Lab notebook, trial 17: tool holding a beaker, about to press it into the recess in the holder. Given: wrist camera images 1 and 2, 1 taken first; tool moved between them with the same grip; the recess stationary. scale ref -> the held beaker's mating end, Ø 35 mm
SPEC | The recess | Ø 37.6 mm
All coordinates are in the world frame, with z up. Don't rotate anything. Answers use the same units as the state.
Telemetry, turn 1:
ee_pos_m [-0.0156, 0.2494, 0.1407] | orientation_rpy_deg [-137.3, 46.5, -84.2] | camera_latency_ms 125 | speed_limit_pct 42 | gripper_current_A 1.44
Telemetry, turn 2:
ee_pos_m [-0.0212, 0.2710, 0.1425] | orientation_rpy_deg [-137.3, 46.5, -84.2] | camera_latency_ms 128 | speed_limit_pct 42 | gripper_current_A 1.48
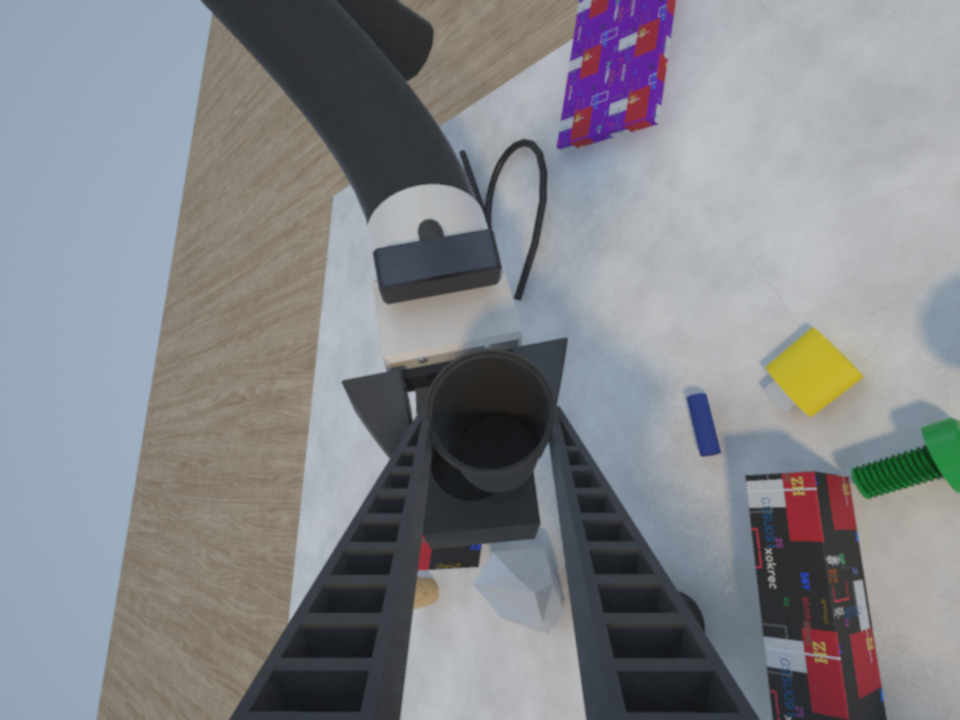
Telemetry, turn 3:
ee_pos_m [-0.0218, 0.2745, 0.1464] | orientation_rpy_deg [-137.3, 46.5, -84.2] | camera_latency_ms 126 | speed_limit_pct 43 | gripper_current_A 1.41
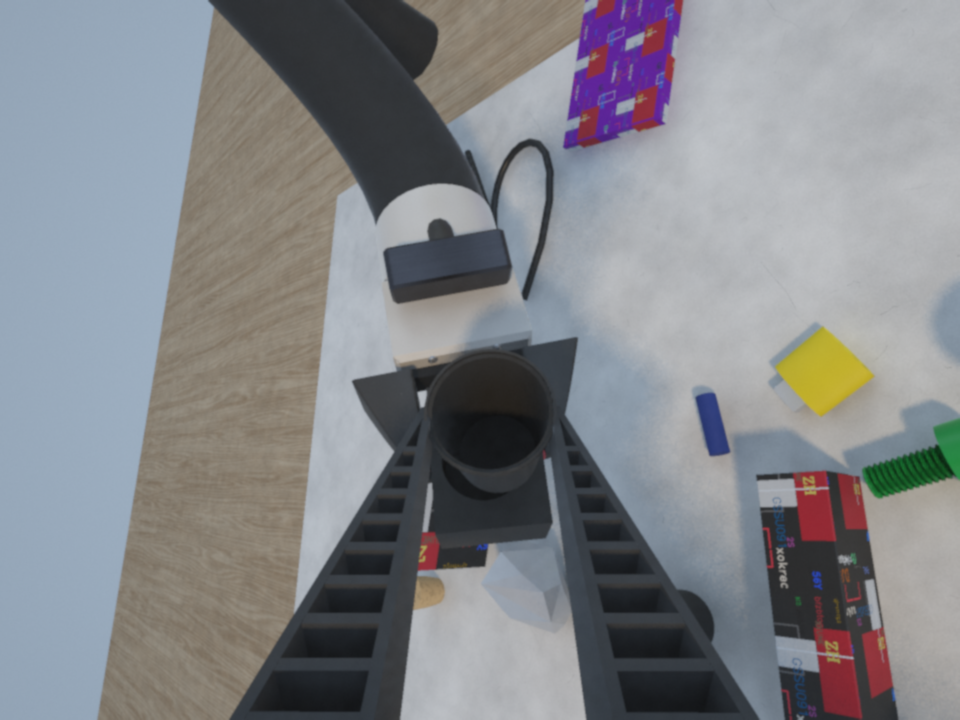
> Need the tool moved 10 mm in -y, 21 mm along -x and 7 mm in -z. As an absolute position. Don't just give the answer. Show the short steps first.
Now at [-0.0218, 0.2745, 0.1464]
Move by [-0.0210, -0.0100, -0.0070]
x: -0.0218 - 0.0210 = -0.0428
y: 0.2745 - 0.0100 = 0.2645
z: 0.1464 - 0.0070 = 0.1394
So: [-0.0428, 0.2645, 0.1394]
